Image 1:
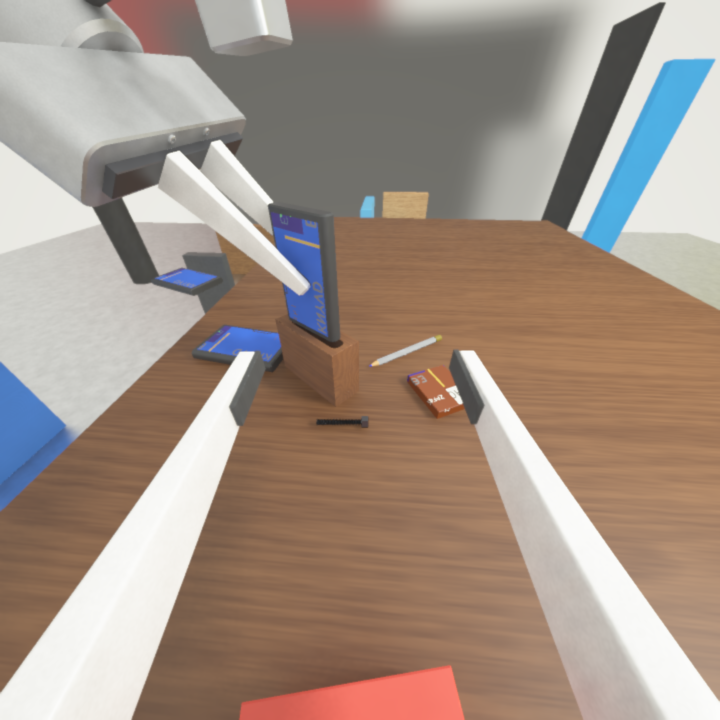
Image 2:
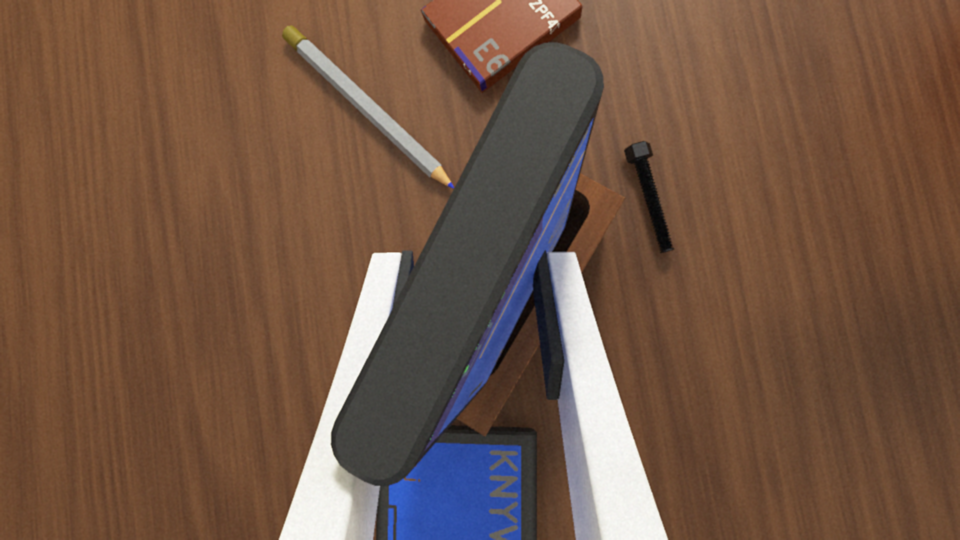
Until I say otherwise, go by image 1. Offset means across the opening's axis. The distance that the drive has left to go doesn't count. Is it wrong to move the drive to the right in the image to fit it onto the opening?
No

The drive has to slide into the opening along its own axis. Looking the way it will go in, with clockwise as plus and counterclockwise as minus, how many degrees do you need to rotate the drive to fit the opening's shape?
+3.8°

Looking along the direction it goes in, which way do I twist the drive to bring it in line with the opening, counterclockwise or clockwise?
Twist it 3.8° clockwise.

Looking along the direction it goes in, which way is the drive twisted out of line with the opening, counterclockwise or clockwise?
It's twisted 3.8° counterclockwise out of line.

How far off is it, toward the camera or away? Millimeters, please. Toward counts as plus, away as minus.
-6.1 mm

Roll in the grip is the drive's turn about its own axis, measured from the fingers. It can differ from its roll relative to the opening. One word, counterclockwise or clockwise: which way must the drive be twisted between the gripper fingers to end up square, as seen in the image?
counterclockwise

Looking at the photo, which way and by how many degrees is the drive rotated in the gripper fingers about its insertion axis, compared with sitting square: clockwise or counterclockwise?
clockwise, 27.5°
